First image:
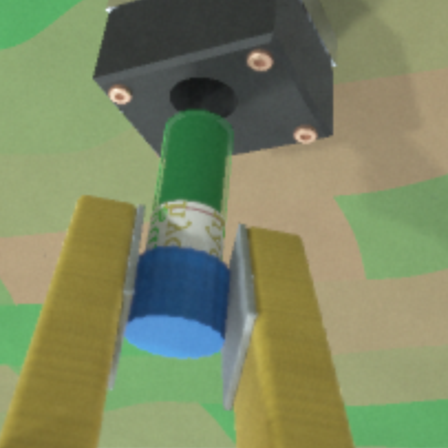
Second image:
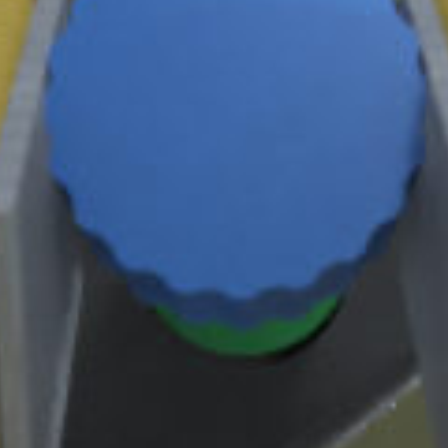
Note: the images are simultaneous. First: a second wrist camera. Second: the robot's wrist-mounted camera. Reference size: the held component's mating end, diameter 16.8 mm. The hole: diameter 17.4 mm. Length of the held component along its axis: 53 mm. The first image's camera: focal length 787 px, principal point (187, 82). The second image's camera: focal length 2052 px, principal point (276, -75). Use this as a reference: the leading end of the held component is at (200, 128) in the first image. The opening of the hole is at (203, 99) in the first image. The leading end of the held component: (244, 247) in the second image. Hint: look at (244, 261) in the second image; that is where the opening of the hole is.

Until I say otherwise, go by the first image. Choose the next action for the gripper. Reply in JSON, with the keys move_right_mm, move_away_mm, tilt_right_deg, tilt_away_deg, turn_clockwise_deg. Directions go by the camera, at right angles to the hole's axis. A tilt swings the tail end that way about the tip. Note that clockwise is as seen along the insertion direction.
{"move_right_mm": 0.0, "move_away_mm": 0.2, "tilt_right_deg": 0, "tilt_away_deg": 0, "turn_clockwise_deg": 0}
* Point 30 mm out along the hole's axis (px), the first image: (190, 202)
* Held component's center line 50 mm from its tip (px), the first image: (174, 325)
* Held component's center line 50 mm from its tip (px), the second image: (236, 112)
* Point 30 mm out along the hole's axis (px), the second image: (241, 198)
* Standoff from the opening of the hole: 9.2 mm
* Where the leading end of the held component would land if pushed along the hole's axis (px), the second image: (245, 263)
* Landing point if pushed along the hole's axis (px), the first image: (203, 99)
